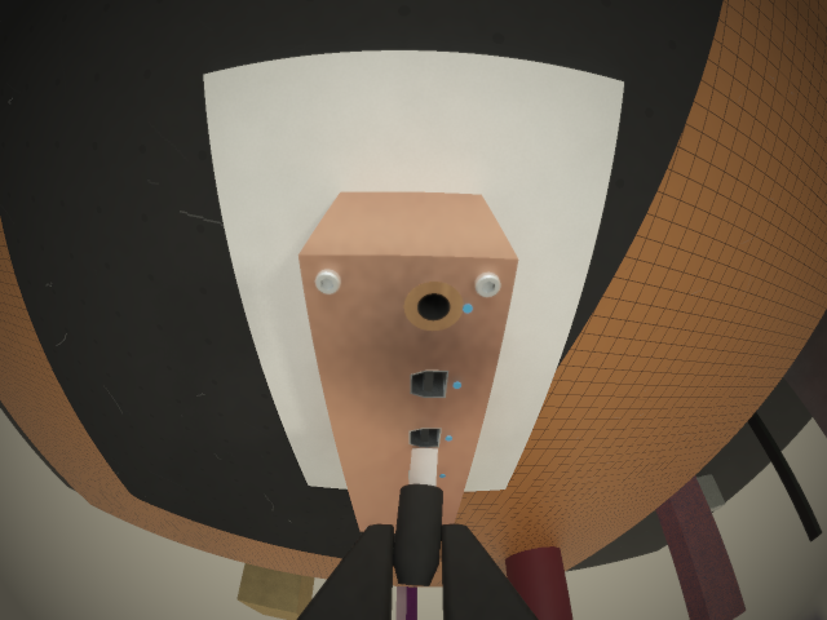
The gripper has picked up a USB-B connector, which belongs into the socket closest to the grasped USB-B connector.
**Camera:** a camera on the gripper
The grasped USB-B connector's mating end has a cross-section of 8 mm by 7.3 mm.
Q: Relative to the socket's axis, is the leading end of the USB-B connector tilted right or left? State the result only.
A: Right

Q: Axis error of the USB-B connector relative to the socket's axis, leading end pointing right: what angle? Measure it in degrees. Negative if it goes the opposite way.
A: 5

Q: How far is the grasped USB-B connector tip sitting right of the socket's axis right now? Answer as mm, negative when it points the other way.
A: -0.1

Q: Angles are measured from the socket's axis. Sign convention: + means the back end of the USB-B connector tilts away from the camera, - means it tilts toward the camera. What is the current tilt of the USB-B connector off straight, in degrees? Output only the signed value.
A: +10

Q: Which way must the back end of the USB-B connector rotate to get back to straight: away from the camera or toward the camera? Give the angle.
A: Toward the camera, 10°

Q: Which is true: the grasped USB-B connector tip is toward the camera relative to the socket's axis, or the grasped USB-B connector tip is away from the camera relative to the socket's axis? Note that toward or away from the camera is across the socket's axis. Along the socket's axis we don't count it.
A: Away

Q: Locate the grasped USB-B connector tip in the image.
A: (424, 452)

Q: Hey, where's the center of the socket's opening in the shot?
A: (424, 437)

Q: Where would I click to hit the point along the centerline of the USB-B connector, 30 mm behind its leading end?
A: (416, 553)

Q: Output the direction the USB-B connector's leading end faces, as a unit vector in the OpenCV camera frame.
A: [0.08, -0.70, 0.71]

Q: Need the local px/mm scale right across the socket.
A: 3.5

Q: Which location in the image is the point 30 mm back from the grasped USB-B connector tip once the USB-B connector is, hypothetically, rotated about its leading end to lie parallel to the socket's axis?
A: (426, 550)

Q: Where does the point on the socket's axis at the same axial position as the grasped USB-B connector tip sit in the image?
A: (424, 443)

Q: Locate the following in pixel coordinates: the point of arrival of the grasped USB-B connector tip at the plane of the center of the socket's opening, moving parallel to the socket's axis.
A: (424, 447)
